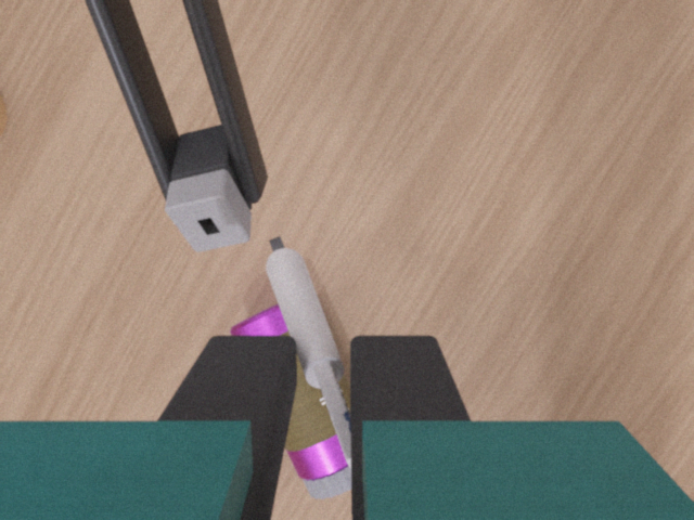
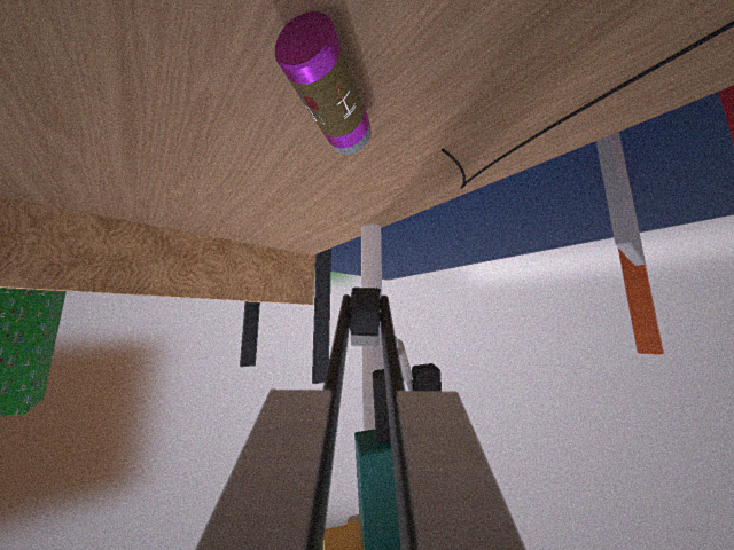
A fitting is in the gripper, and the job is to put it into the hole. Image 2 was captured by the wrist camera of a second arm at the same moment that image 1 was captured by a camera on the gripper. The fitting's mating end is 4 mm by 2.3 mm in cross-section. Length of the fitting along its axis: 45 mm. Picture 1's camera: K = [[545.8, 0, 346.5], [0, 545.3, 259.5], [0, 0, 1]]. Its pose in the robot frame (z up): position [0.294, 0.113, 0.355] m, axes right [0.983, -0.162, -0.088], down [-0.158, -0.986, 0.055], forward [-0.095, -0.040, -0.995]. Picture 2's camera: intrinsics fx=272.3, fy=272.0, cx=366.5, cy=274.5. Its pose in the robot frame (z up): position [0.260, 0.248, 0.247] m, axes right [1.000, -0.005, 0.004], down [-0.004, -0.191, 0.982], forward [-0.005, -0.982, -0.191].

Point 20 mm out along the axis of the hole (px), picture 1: (198, 311)
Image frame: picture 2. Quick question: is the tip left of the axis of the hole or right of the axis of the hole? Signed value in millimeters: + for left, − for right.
-13.4
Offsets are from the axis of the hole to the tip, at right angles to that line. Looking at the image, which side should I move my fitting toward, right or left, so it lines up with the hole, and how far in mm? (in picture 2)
Left, 13.4 mm
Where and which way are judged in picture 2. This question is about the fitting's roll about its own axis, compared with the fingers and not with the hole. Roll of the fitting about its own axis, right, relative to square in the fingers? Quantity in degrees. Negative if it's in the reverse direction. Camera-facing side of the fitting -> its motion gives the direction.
-11.3
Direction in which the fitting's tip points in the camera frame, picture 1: [-0.33, -0.69, 0.65]
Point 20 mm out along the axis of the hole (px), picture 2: (366, 360)
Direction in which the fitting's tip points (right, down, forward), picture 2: [-0.28, -0.77, -0.57]
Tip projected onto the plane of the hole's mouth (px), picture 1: (277, 221)
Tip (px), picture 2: (393, 339)
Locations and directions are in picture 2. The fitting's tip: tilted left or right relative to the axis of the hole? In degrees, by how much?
Left, 16.2°
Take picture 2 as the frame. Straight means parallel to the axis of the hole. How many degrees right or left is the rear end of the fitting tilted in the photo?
16.2° right.
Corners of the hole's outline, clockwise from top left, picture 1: (197, 220), (210, 217), (219, 232), (207, 235)
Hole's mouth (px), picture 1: (208, 226)
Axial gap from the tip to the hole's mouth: 5.9 mm
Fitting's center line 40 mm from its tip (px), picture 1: (346, 429)
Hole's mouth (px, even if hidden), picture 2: (365, 334)
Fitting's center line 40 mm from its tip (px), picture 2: (410, 384)
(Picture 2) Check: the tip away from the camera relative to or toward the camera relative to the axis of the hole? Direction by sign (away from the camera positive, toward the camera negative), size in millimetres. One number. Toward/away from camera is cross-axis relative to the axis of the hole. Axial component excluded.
2.8
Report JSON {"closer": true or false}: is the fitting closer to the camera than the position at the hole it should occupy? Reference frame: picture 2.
{"closer": false}
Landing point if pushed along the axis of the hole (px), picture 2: (394, 330)
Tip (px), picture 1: (277, 244)
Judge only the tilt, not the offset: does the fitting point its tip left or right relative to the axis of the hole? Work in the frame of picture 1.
Left
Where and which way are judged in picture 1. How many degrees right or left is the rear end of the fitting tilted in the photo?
14.4° right.
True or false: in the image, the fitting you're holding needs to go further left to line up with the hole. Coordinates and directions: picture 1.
True
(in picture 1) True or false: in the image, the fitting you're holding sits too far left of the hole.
False
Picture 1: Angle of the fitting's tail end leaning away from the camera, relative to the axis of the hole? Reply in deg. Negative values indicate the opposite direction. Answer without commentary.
-7.5
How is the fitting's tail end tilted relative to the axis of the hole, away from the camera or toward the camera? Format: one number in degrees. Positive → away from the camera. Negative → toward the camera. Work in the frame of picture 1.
-7.5
